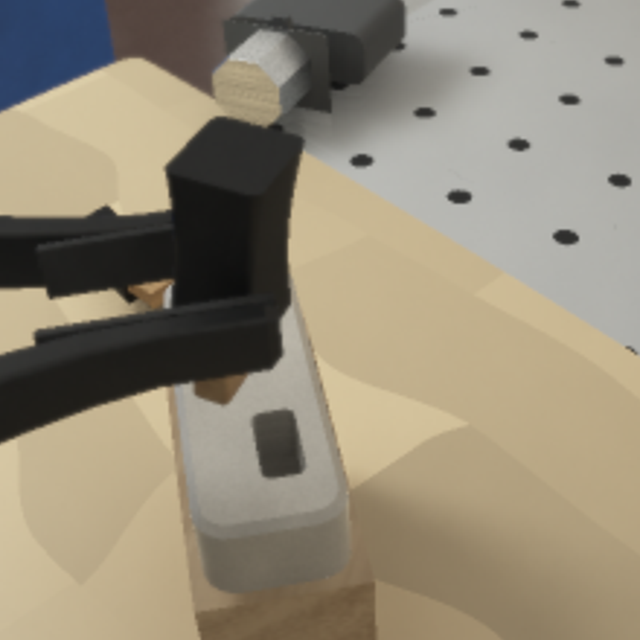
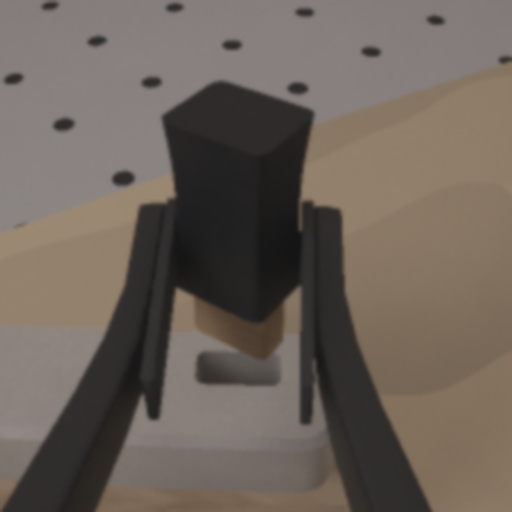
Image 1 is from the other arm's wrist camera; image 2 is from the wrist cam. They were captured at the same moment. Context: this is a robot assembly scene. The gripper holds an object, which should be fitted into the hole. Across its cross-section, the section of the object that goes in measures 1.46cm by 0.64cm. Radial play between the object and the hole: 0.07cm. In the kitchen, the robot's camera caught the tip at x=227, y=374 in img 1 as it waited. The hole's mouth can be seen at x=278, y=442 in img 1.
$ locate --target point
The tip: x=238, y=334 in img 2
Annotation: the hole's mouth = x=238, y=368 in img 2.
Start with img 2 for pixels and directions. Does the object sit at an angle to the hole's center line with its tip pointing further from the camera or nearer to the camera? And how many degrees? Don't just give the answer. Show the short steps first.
If it were straight, the object would be seen about 39° from end-on
It's seen about 46° from end-on
Its top leans 46 - 39 = 7° further from the camera, so its tip points nearer to the camera
Answer: 7 degrees nearer

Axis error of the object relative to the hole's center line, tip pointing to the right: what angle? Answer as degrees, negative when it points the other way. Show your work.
Tip at x=238, y=334
30 mm back along its center line: x=238, y=184
If it were straight, that would be at x=234, y=201
The difference has a component of 4.6 px to the right
At about 6.97 px/mm, that's 4.6 / 6.97 = 0.7 mm
Its top leans asin(0.7 / 30) = 1° that way, so its tip points to the left
Answer: -1

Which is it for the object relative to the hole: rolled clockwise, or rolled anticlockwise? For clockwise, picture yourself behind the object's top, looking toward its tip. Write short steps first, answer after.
Across its tip, its midline runs from x=204, y=318 to x=273, y=351
Matched to the hole, that would run from x=196, y=333 to x=280, y=336
So it's rolled about 32° clockwise
Answer: clockwise

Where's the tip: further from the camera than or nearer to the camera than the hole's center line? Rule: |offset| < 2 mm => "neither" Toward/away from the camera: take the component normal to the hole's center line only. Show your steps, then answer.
Img 2: tip at x=238, y=334, hole at x=238, y=368
Img 1: tip at x=227, y=374, hole at x=278, y=442
Let g be the gap along the axis, d the offset away from img 2's camera, and s the offset to the right in img 2
s ≈ 0.3 mm
In img 2 it looks 5.5 mm out along the axis: 0.6 g + 0.8 d = 5.5
In img 1 it looks -6.9 mm across the axis (right is positive): 0.99 d + 0.15 s = -6.9
Solving: g = 18.5 mm, d = -7.0 mm
Answer: nearer

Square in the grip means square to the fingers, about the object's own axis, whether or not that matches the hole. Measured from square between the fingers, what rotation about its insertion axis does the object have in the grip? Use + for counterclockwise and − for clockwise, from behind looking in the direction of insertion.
-32°

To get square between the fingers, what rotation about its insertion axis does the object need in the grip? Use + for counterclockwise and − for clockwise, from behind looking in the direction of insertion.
32°
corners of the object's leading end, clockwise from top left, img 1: x=228, y=343, x=262, y=354, x=226, y=407, x=192, y=395
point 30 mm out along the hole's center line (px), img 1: x=263, y=310
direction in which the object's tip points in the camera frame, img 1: [-0.08, 0.75, 0.66]
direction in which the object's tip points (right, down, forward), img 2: [-0.02, 0.79, 0.61]
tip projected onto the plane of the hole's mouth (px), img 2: x=241, y=399
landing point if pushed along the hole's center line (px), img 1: x=239, y=452

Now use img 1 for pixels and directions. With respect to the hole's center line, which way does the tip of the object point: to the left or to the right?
left

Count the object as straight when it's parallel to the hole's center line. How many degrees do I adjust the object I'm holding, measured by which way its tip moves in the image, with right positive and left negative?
8°
